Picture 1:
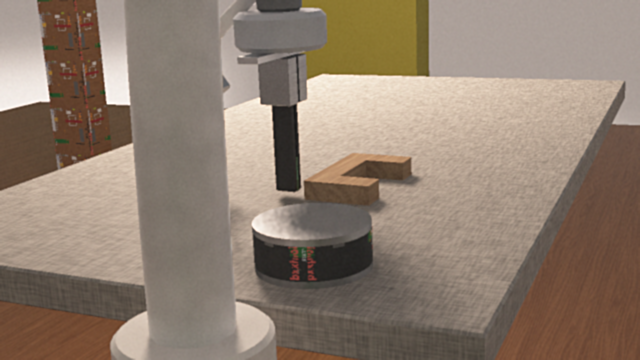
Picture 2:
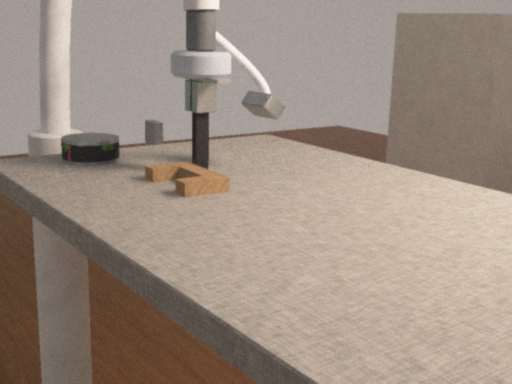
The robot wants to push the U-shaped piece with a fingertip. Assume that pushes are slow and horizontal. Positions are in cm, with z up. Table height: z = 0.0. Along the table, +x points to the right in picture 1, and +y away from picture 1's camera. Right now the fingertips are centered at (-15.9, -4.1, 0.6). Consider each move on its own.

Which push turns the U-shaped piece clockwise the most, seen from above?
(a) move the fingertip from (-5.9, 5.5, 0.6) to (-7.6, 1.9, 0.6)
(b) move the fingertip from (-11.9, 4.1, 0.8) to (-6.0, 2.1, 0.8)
(b)
